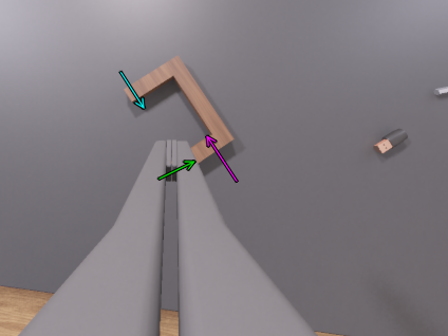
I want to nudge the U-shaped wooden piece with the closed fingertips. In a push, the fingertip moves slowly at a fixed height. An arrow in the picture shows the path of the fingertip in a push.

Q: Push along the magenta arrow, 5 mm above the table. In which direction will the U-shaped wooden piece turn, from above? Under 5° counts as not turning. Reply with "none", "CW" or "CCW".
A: none
